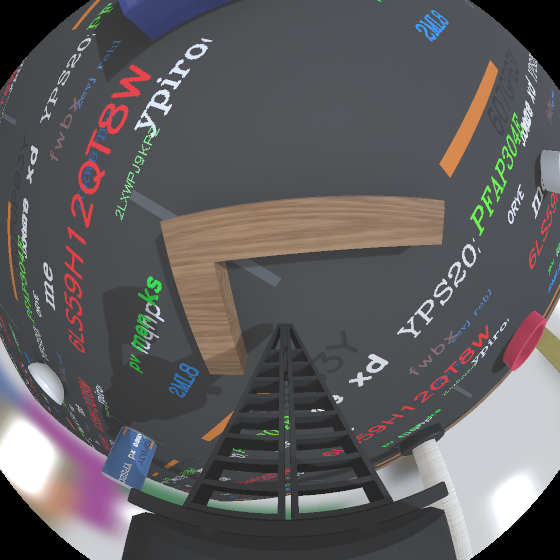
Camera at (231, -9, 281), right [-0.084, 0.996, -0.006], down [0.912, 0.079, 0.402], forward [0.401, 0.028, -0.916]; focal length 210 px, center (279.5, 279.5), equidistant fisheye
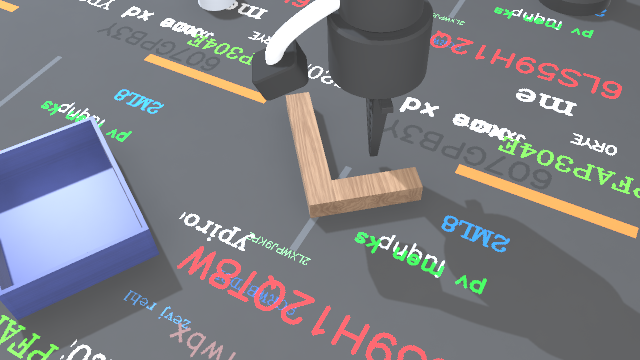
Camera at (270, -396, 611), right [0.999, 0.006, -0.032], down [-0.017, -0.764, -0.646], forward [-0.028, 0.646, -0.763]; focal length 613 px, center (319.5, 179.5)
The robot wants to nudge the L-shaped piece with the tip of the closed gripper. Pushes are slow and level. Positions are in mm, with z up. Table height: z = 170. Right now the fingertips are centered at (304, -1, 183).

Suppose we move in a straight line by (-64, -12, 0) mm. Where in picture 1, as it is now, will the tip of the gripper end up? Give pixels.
(271, 212)

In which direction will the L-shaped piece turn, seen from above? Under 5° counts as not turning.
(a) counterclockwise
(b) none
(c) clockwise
b

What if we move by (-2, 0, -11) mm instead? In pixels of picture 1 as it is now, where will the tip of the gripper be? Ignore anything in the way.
(285, 314)
